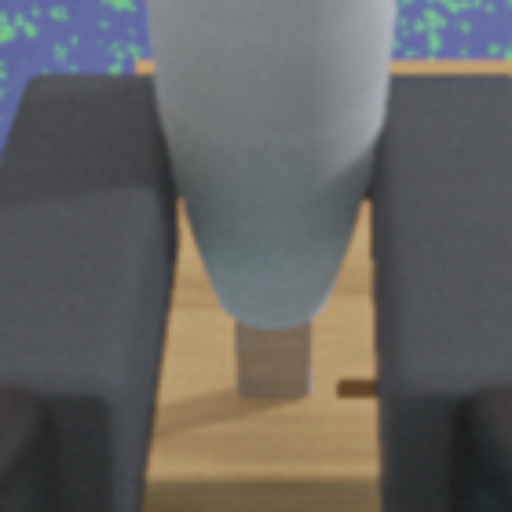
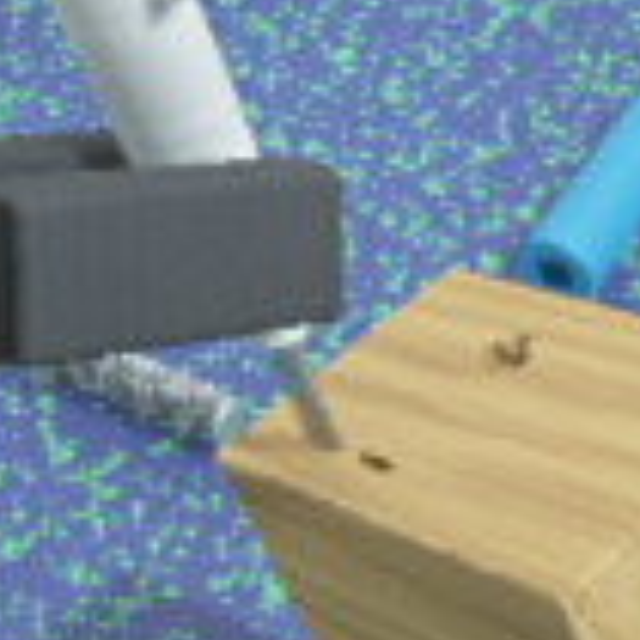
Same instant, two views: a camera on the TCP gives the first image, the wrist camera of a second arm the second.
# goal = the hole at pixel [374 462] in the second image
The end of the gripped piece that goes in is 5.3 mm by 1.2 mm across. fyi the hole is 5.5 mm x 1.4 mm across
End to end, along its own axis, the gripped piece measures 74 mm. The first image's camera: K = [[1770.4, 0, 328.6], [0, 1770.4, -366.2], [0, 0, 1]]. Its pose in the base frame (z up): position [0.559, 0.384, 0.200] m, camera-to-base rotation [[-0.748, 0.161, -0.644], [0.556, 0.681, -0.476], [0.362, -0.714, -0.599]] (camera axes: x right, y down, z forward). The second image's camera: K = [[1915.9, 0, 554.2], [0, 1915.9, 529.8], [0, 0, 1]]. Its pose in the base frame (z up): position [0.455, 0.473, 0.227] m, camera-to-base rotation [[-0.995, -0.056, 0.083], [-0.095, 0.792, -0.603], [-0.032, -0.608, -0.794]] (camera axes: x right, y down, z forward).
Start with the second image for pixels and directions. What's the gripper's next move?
Shift the gripped piece 3.3 mm right and 6.0 mm towards the camera. Then guide it straight in.
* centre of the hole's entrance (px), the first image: [373, 389]
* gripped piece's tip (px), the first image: [274, 390]
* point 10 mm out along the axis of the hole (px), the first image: [375, 314]
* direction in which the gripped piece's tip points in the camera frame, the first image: [-0.02, 0.77, 0.64]
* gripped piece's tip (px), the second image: [327, 444]
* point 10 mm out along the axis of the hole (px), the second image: [334, 375]
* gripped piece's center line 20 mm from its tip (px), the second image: [247, 270]
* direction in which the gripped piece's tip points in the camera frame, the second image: [0.29, 0.75, 0.60]
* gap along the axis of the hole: 0.2 mm
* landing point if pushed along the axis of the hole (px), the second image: [328, 446]
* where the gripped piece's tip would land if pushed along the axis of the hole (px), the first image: [274, 391]
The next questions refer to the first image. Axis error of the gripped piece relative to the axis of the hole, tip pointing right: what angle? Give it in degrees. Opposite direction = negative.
-1
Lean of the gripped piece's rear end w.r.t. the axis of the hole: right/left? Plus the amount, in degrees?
1 deg right
